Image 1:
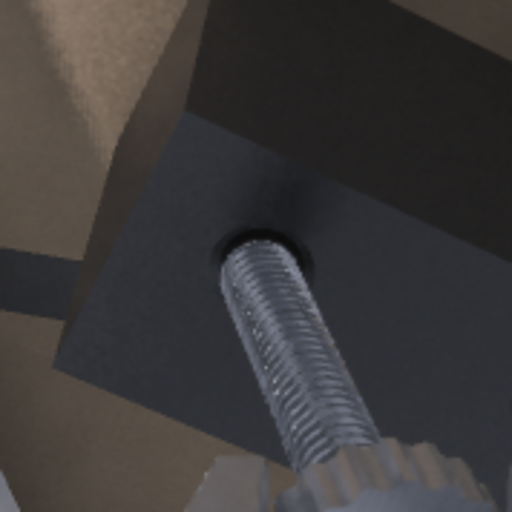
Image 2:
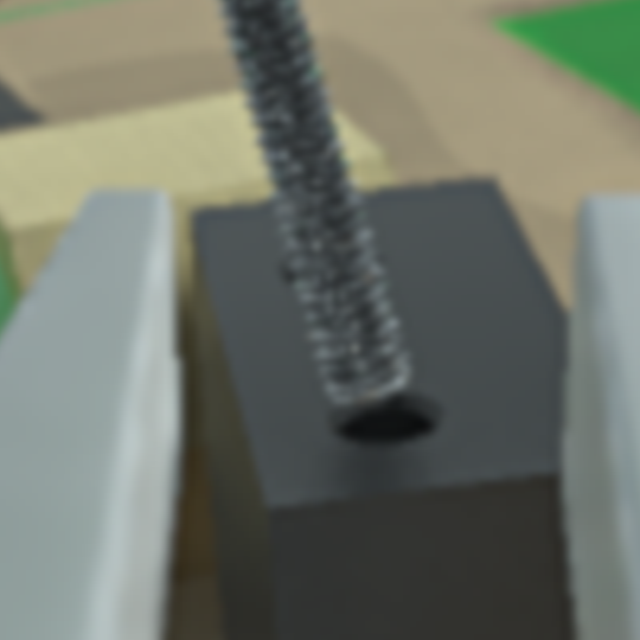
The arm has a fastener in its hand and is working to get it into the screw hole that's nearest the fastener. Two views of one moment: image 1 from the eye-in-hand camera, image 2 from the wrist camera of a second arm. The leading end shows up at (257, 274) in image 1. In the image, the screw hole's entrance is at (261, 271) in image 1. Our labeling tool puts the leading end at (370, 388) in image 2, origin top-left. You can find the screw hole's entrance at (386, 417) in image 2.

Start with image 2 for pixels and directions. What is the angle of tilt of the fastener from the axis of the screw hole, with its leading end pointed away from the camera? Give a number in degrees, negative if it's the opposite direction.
-9

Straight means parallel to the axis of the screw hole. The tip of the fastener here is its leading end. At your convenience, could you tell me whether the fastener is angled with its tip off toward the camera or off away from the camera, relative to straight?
Toward

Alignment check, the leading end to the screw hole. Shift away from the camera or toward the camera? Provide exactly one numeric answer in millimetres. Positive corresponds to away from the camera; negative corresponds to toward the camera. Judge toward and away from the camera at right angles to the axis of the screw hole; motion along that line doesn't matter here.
0.8

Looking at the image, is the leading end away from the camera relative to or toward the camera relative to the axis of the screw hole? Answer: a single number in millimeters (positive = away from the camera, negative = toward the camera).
-0.8

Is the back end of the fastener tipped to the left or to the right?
left

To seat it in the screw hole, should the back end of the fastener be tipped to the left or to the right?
right
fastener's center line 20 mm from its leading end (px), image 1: (311, 396)
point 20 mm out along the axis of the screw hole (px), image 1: (242, 415)
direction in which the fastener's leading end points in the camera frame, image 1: [-0.24, -0.46, 0.86]
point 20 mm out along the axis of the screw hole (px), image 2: (370, 147)
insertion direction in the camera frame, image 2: [0.05, 0.94, 0.34]
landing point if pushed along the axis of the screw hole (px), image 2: (372, 423)
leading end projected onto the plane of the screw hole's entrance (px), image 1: (260, 256)

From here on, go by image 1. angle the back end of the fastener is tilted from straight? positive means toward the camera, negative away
+7°
